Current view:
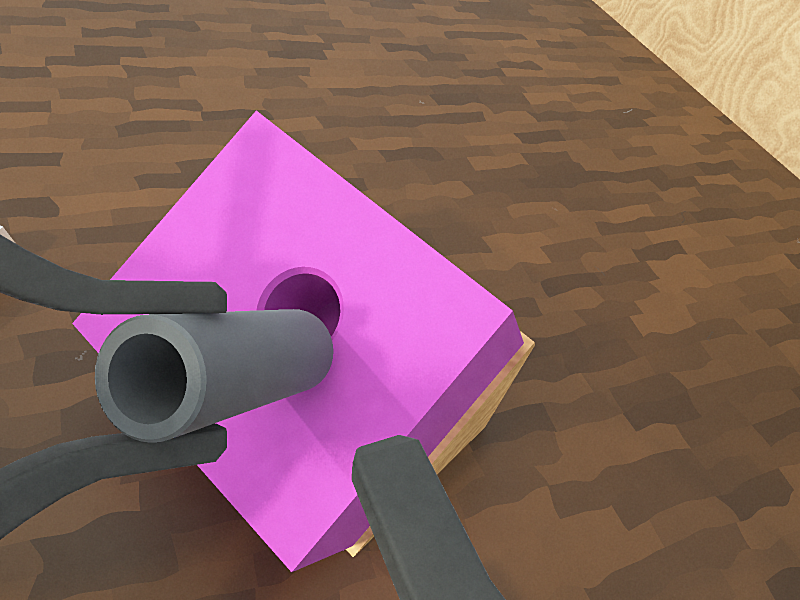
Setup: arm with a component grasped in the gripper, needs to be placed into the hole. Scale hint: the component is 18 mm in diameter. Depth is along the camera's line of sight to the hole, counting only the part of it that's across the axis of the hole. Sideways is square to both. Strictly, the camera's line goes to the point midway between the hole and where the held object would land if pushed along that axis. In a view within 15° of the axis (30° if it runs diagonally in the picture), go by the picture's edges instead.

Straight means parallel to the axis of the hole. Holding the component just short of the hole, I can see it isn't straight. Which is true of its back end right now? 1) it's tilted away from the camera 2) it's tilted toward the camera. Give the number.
2
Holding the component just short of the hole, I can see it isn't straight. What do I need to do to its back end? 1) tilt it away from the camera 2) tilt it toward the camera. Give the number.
1
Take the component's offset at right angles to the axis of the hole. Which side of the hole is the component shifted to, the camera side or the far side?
The camera side, 4.3 mm.
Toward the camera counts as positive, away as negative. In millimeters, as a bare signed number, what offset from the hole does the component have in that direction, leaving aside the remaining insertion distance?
4.3
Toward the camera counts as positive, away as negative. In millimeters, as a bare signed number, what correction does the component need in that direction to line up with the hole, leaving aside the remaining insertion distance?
-4.3
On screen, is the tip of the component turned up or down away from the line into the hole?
up
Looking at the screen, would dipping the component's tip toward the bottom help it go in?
Yes
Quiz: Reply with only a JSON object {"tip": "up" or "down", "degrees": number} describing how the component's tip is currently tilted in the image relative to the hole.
{"tip": "up", "degrees": 12}
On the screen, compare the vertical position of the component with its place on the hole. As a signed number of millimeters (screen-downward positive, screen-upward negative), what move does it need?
-8.1 mm
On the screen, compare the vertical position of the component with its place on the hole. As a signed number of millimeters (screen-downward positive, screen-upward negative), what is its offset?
+8.1 mm
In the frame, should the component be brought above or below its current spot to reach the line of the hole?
Above
